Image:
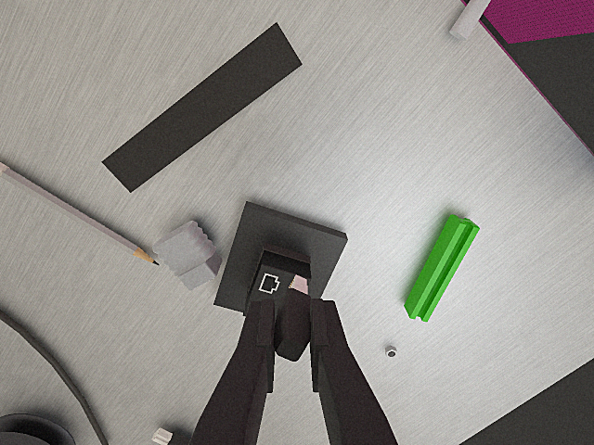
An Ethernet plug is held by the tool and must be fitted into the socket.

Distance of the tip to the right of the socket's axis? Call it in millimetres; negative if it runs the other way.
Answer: 17
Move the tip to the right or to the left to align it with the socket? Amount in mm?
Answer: left, 17 mm
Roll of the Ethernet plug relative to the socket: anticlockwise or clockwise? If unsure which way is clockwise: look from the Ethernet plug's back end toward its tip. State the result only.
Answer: clockwise
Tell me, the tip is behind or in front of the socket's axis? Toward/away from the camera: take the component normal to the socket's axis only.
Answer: in front
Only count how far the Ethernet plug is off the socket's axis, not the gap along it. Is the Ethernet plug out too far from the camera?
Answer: No
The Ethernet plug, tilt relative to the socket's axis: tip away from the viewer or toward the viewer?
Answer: away
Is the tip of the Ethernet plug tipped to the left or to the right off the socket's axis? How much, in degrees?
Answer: right, 4 deg
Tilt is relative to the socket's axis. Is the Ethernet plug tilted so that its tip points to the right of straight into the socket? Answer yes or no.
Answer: yes
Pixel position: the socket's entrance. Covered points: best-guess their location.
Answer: x=268, y=283
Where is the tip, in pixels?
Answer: x=296, y=284
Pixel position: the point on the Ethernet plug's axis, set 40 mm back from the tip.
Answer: x=291, y=335
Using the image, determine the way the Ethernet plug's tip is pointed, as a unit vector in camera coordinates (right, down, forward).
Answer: [0.05, -0.37, 0.93]
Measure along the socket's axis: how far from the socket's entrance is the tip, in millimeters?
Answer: 34 mm
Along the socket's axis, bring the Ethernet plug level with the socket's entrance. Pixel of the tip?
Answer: x=295, y=254
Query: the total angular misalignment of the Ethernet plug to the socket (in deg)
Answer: 5 deg
